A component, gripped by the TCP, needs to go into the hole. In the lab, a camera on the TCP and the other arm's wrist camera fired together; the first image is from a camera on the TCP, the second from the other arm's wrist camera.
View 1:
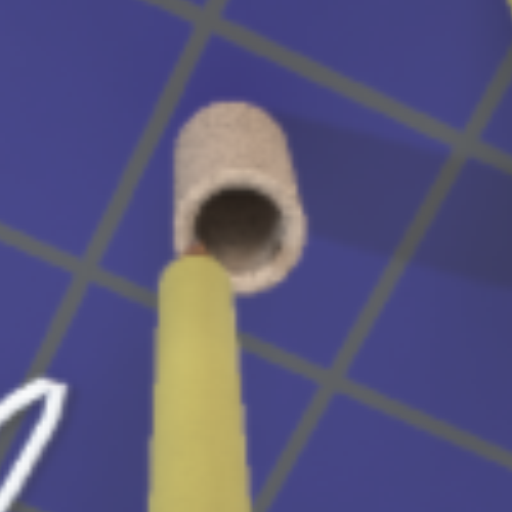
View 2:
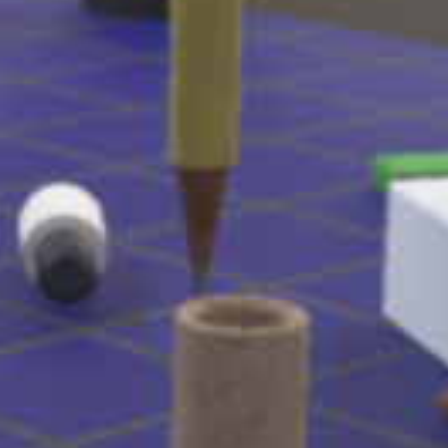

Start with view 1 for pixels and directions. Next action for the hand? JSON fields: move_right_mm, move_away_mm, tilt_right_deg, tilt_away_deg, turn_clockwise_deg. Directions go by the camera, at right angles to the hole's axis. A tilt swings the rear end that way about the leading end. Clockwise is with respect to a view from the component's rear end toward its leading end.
{"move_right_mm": 5.5, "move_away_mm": 0.0, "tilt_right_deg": 0, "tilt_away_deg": 0, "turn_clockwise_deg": 0}
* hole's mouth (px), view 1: (239, 233)
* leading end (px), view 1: (194, 240)
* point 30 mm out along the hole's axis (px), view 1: (248, 323)
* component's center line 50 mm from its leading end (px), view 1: (197, 411)
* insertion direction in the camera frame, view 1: [0.02, -0.36, 0.93]
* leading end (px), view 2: (199, 297)
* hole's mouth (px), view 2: (242, 313)
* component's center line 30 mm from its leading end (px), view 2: (205, 59)
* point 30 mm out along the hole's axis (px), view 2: (249, 74)
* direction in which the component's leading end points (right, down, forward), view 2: [0.00, 0.95, 0.32]
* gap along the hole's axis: 1.5 mm
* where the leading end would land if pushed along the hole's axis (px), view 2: (199, 308)
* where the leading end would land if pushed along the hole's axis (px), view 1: (194, 236)
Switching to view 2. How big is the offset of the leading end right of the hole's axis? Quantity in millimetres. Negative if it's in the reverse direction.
-5.3
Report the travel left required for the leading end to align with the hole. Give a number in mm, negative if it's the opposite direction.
-5.3
